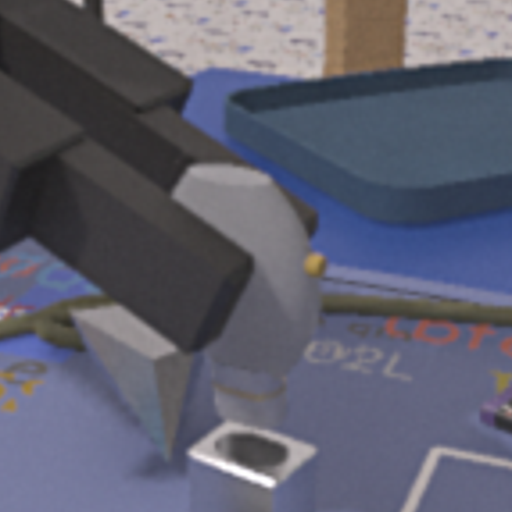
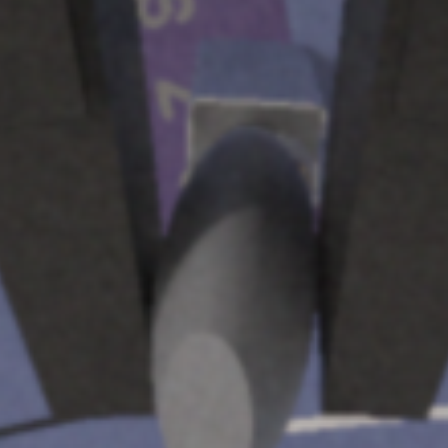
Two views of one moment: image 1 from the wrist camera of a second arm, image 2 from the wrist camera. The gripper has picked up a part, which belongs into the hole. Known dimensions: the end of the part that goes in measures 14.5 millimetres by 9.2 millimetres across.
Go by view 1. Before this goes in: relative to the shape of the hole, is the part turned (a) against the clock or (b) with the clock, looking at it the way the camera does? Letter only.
a

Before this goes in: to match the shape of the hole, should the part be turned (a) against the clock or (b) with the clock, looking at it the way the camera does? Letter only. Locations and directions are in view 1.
b

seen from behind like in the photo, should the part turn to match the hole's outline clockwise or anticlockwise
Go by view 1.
clockwise

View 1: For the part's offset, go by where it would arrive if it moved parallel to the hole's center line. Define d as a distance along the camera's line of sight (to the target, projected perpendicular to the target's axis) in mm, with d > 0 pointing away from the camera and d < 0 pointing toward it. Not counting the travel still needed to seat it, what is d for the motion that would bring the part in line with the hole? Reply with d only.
-2.7

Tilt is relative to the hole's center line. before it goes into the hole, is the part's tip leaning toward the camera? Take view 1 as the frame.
no

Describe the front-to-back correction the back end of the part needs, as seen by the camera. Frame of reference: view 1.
Leaning away from the camera

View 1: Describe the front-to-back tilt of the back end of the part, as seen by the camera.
Leaning toward the camera

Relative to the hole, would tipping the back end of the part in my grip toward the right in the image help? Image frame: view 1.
Yes
